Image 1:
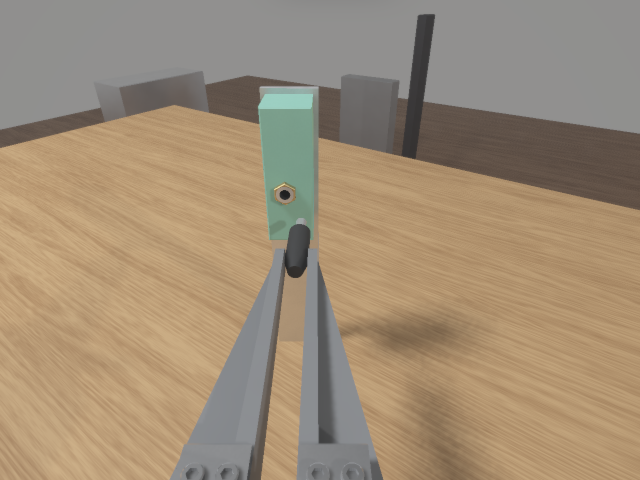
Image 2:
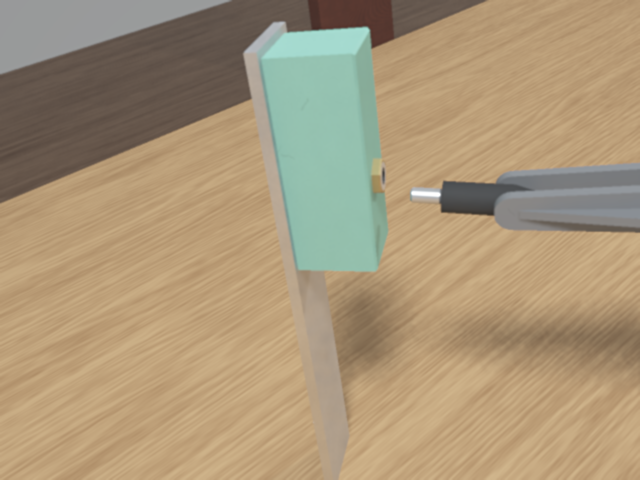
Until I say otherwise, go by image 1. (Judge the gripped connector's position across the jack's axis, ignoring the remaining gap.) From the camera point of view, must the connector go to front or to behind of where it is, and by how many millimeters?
To front, 11 mm
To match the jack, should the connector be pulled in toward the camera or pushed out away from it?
Pulled in
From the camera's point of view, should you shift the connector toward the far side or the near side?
The near side
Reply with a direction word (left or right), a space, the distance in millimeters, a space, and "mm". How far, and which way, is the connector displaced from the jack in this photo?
right 11 mm
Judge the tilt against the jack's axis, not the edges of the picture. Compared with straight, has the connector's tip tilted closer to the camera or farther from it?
Closer to the camera.
